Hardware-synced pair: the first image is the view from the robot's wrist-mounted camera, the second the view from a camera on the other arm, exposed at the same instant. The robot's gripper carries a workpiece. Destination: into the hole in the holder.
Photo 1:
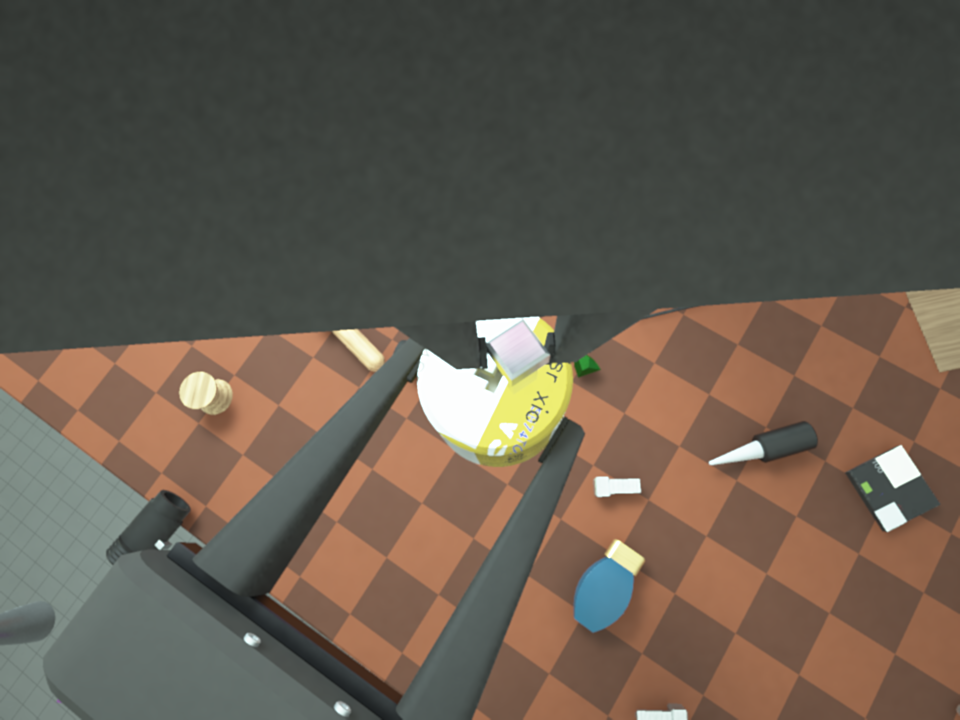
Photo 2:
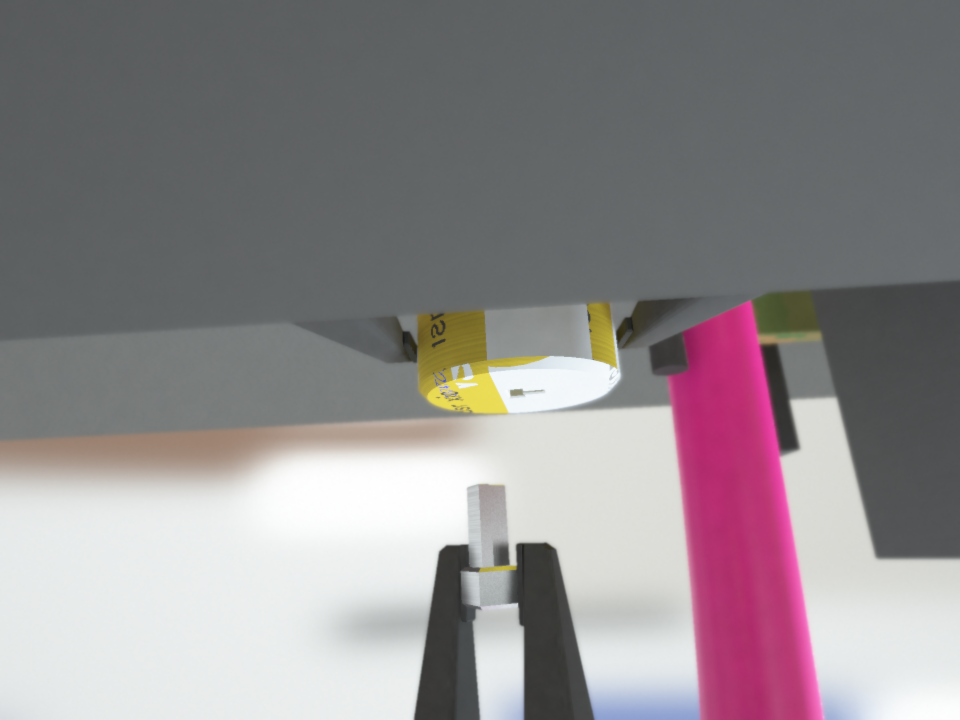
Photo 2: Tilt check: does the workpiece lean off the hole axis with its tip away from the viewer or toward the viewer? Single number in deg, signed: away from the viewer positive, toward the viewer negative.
0

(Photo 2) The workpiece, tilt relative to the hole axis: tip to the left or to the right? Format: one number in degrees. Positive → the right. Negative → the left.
0

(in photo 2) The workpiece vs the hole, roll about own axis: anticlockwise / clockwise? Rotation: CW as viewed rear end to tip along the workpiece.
Clockwise

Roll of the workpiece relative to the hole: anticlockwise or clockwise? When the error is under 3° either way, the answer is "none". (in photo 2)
Clockwise

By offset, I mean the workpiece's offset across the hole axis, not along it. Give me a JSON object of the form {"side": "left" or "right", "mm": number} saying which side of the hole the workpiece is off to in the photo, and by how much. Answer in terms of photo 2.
{"side": "left", "mm": 12}

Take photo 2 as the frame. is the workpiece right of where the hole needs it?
no
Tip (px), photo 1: (516, 375)
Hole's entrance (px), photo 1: (488, 376)
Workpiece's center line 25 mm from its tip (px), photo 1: (517, 353)
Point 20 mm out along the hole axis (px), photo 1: (485, 360)
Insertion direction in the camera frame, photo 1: [0.05, 0.27, 0.96]
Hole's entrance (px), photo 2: (526, 392)
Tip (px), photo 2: (487, 484)
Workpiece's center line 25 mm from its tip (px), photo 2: (492, 586)
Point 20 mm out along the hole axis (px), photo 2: (531, 466)
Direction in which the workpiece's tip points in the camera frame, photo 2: [-0.05, -0.96, 0.29]
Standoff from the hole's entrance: 24 mm
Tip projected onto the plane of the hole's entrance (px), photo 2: (483, 395)
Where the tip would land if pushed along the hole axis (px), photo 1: (516, 393)

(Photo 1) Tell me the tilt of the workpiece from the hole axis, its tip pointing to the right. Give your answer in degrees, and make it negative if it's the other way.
0
